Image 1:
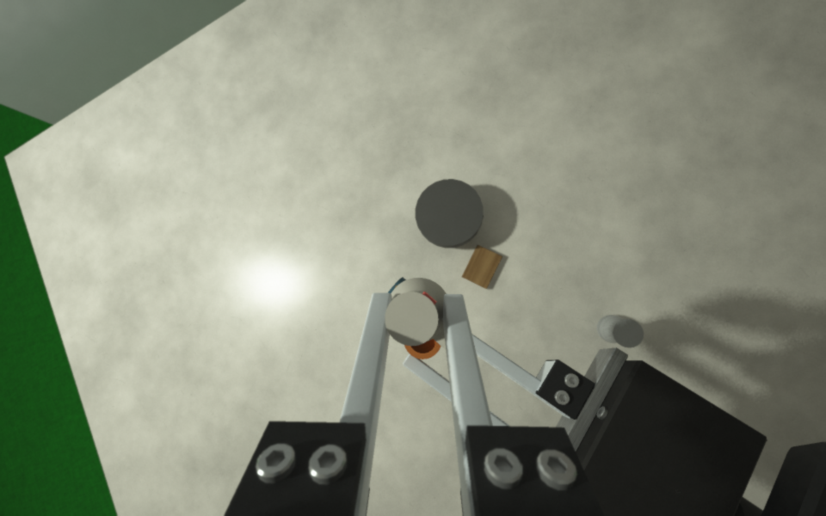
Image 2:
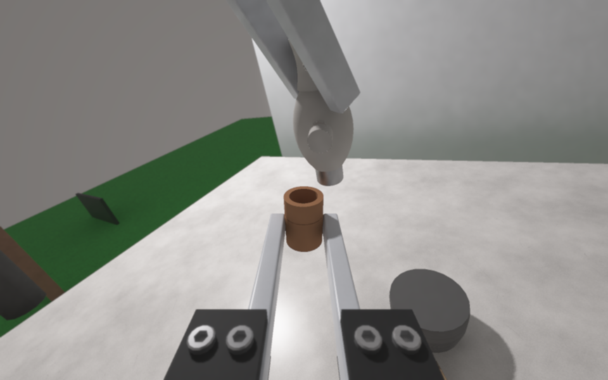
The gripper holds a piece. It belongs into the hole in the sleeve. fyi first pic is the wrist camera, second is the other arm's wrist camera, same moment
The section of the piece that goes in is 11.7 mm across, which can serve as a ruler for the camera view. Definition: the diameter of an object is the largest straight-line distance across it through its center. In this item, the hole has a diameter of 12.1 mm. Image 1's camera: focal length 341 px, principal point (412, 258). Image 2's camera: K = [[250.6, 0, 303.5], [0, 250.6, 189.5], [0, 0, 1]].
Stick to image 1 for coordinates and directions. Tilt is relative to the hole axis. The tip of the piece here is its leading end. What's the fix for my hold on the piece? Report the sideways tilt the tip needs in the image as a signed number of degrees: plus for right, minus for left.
-2°

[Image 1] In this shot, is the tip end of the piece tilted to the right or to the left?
It's tilted to the right.

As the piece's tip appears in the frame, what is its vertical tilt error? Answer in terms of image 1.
Tip tilted up

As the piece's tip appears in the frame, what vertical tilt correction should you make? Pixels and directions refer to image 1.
Tip tilted down

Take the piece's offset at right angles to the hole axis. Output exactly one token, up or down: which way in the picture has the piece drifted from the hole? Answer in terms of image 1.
up
